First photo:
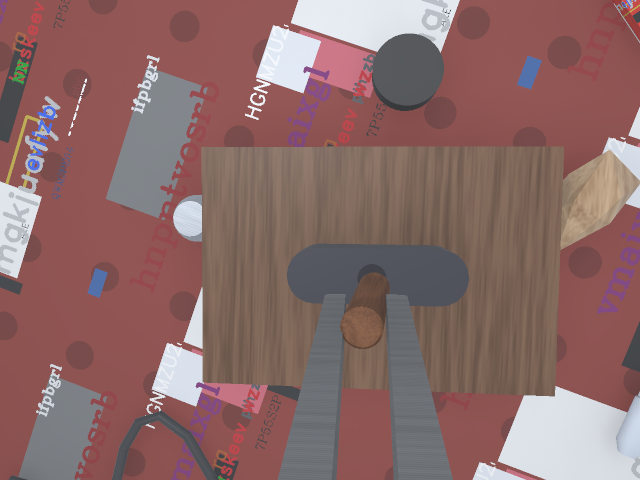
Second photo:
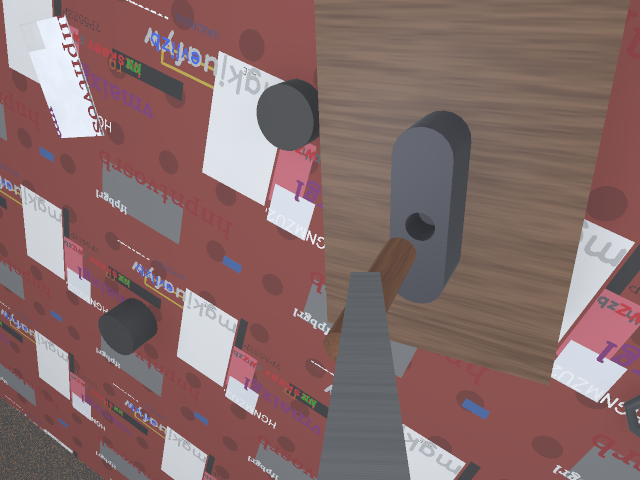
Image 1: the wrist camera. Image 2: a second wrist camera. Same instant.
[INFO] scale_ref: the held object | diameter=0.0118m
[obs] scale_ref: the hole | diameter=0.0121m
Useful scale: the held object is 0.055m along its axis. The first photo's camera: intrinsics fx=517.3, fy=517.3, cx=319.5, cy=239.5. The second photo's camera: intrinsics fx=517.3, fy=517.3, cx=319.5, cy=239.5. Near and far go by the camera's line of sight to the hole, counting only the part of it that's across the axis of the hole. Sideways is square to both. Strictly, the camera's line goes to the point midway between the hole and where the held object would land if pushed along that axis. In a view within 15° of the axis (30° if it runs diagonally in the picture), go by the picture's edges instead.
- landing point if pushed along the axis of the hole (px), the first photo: (373, 279)
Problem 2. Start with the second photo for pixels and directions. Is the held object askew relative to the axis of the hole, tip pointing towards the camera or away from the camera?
towards
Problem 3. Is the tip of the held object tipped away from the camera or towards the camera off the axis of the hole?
towards
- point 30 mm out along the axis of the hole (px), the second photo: (392, 261)
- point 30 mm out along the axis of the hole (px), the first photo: (372, 289)
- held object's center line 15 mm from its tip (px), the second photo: (387, 273)
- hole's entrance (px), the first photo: (372, 278)
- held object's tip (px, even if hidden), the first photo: (374, 287)
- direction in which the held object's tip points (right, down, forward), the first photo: [0.16, -0.11, 0.98]
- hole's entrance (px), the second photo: (419, 226)
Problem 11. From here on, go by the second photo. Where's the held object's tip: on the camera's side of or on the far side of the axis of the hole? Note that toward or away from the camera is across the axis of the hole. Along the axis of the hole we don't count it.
camera's side
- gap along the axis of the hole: 22.7 mm
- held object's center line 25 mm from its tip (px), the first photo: (369, 303)
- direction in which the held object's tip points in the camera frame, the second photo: [0.42, -0.49, 0.76]
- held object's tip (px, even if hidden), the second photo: (400, 250)
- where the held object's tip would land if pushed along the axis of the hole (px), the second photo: (421, 225)
